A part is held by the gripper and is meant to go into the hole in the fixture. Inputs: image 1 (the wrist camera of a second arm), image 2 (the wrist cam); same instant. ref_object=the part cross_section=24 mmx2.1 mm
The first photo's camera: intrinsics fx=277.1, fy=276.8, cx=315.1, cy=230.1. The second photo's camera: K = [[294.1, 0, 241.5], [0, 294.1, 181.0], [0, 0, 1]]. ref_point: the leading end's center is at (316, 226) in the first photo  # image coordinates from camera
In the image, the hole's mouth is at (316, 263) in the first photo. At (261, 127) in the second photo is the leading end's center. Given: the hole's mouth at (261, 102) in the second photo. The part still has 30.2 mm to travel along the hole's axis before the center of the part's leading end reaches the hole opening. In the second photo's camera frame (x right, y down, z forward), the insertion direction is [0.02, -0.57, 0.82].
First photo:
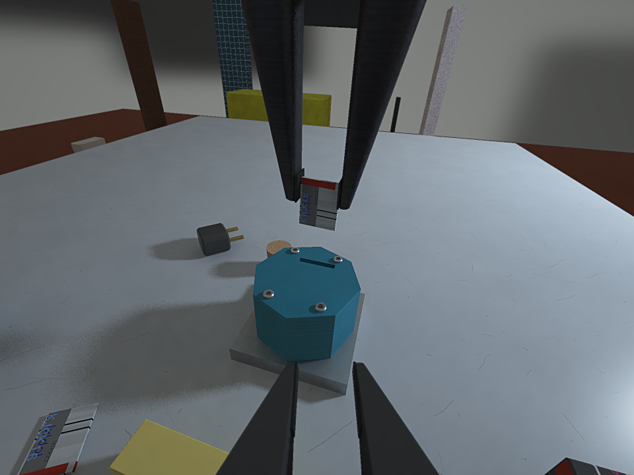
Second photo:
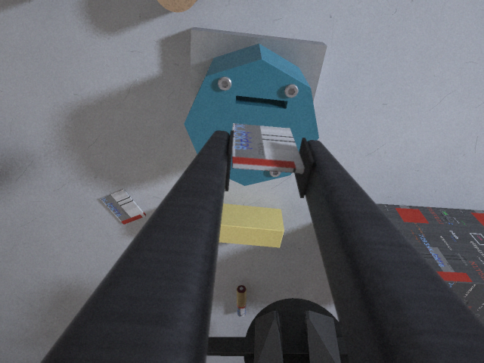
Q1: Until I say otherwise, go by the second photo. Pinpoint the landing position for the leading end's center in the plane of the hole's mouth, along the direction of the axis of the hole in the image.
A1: (259, 102)
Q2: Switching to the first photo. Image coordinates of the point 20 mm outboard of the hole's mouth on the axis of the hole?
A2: (318, 239)
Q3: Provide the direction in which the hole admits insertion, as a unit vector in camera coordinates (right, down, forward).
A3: [-0.04, 0.85, 0.53]
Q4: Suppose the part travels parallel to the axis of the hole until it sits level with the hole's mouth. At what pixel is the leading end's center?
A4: (315, 263)
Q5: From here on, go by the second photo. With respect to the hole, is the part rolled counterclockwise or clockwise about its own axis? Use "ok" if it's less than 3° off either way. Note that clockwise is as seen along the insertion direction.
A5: ok
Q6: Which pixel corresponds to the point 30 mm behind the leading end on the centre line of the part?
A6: (267, 165)
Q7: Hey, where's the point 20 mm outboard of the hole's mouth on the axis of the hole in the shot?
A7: (263, 117)
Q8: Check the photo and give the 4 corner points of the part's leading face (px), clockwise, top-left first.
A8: (233, 123), (289, 128), (289, 132), (232, 127)
